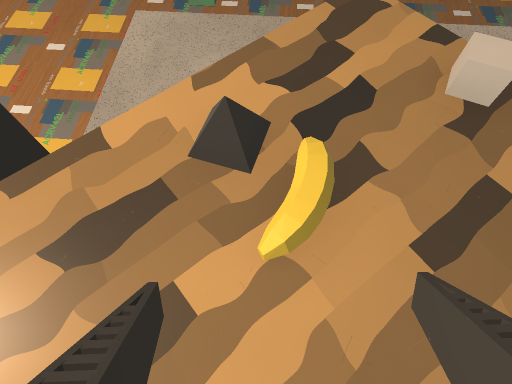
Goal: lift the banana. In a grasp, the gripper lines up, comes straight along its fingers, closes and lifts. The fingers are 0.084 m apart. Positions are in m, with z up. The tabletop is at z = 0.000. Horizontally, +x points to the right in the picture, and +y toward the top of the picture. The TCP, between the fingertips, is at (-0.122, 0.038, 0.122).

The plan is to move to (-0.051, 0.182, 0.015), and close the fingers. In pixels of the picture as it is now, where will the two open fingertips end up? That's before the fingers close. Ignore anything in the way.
(305, 142) and (407, 138)

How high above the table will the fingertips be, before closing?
0.015 m

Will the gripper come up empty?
Yes

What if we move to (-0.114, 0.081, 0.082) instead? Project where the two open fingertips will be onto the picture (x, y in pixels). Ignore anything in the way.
(211, 224) and (378, 218)

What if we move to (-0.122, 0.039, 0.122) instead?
(161, 297) and (413, 288)
